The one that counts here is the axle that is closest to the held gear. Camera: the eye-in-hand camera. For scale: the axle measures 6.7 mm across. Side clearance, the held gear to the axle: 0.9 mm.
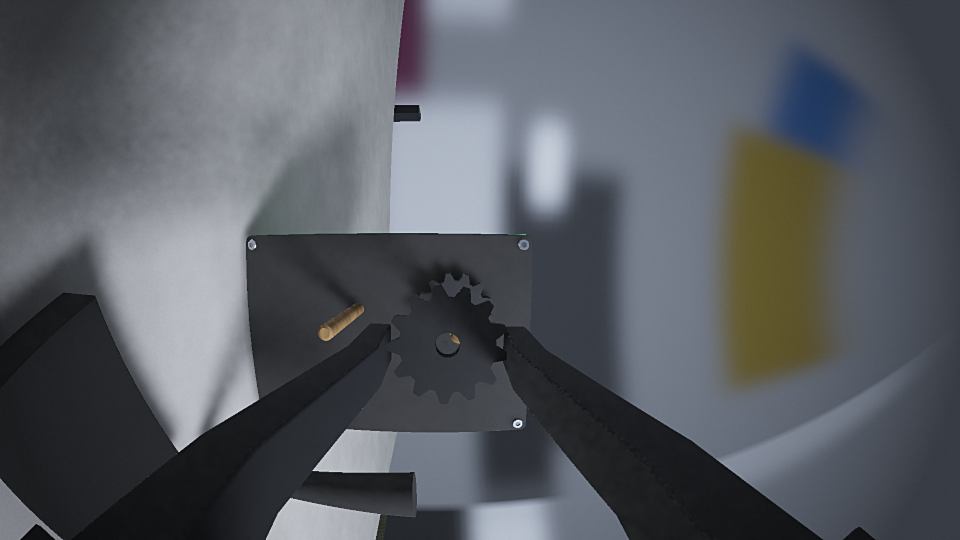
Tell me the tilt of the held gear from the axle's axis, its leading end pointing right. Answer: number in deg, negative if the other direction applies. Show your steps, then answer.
Leading end at (447, 342)
10 mm back along its center line: (447, 345)
If it were straight, that would be at (447, 350)
The difference has a component of 0.2 px left
At about 2.94 px/mm, that's 0.2 / 2.94 = 0.1 mm
Its back end leans asin(0.1 / 10) = 1° that way, so its leading end points right
So: 1
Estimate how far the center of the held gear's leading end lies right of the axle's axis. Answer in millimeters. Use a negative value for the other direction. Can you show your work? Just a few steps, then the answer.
Leading end at (447, 342), axle at (458, 335)
Gap along the axis ≈ 10.8 mm
Pushed straight on, it lands at (447, 335)
Its miss has a component of 11.3 px left
Scale that way ≈ 2.52 px/mm
Offset = 11.3 / 2.52 = 4.5 mm
So: -4.5
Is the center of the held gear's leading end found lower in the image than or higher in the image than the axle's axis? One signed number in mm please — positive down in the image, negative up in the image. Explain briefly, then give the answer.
Leading end at (447, 342), axle at (458, 335)
Gap along the axis ≈ 10.8 mm
Pushed straight on, it lands at (447, 335)
Its miss has a component of 0.6 px up in the image
Scale that way ≈ 2.43 px/mm
Offset = 0.6 / 2.43 = 0.2 mm
So: -0.2
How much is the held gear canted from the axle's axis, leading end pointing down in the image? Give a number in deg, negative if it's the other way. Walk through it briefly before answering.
Leading end at (447, 342)
10 mm back along its center line: (447, 345)
If it were straight, that would be at (447, 350)
The difference has a component of 4.3 px up in the image
At about 2.81 px/mm, that's 4.3 / 2.81 = 1.5 mm
Its back end leans asin(1.5 / 10) = 9° that way, so its leading end points down in the image
So: 9
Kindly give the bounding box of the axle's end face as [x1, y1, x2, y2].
[453, 330, 464, 341]
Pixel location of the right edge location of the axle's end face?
(464, 335)
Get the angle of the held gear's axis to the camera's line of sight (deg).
6°
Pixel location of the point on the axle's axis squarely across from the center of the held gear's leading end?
(459, 343)
